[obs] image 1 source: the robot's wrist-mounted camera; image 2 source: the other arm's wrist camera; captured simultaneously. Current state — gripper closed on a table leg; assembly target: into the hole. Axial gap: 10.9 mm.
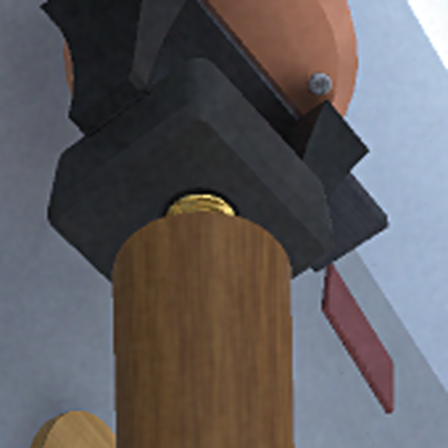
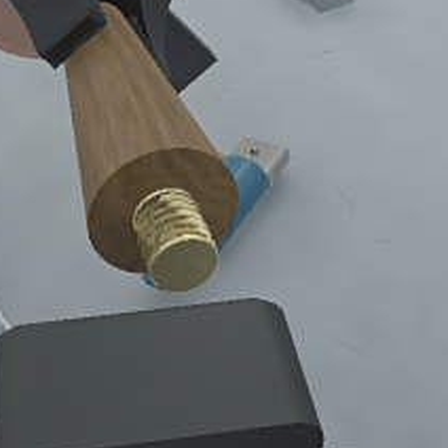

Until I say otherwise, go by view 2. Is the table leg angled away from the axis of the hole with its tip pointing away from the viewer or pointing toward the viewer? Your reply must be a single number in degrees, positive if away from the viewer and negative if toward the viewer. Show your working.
Tip at (184, 265)
50 mm back along its center line: (109, 71)
If it were straight, that would be at (138, 48)
The difference has a component of 16.4 px away from the viewer
At about 4.27 px/mm, that's 16.4 / 4.27 = 3.8 mm
Its back end leans asin(3.8 / 50) = 4° that way, so its tip points toward the viewer
Answer: -4

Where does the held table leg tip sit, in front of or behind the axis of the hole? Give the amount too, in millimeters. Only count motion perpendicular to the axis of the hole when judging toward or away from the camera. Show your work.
View 2: tip at (184, 265), hole at (147, 373)
View 1: tip at (200, 219), hole at (198, 223)
Let g be the gap along the axis, d the offset away from view 2's camera, and s the offset to the right in view 2
s ≈ 7.1 mm
In view 2 it looks 11.8 mm out along the axis: 0.84 g - 0.54 d + 0.02 s = 11.8
In view 1 it looks 0.2 mm across the axis (right is positive): -0.85 d - 0.53 s = 0.2
Solving: g = 10.9 mm, d = -4.7 mm
Answer: 4.7 mm in front

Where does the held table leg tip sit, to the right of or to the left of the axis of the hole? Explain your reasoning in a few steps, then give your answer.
Tip at (184, 265), hole at (147, 373)
Gap along the axis ≈ 10.9 mm
Pushed straight in, it lands at (200, 339)
Its miss has a component of 58.0 px to the right
Scale that way ≈ 8.16 px/mm
Offset = 58.0 / 8.16 = 7.1 mm
Answer: right

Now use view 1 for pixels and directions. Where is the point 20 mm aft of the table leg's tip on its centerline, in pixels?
(202, 339)

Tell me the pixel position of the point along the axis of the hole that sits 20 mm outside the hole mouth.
(200, 315)

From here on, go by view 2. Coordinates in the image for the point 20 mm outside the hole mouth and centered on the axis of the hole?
(129, 244)

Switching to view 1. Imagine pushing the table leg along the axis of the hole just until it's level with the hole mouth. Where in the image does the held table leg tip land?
(199, 175)
